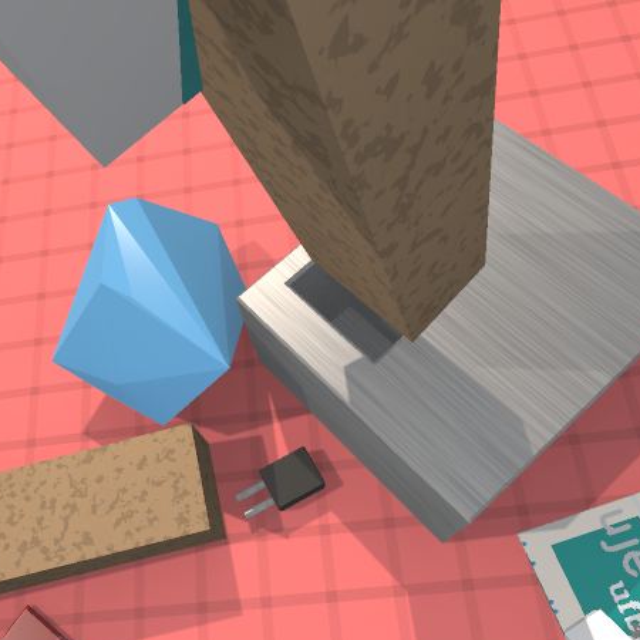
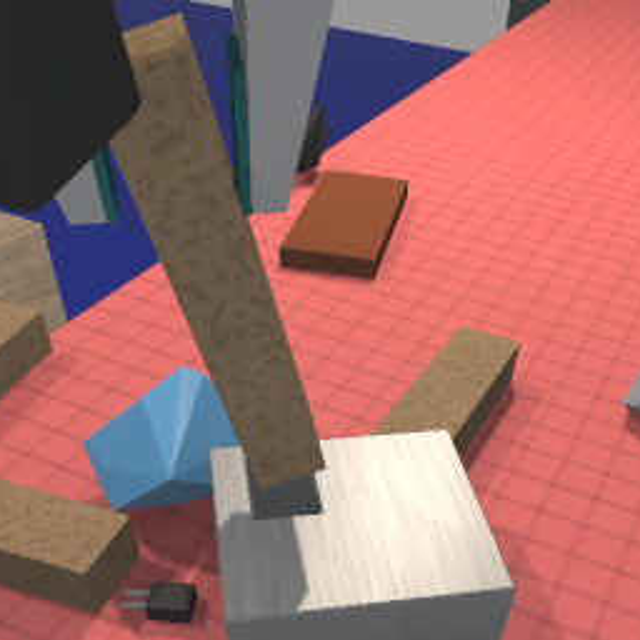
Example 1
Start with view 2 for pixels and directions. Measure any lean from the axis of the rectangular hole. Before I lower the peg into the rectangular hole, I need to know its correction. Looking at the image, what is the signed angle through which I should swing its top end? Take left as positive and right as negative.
-15°

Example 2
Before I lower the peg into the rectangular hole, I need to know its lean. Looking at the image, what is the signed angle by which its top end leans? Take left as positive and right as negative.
15°

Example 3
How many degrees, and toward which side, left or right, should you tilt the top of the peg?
15 degrees, right

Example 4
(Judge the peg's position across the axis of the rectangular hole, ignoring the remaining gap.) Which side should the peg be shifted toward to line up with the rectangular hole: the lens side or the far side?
the far side

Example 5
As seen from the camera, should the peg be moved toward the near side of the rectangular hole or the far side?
far

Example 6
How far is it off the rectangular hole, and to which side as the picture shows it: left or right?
1 mm to the right
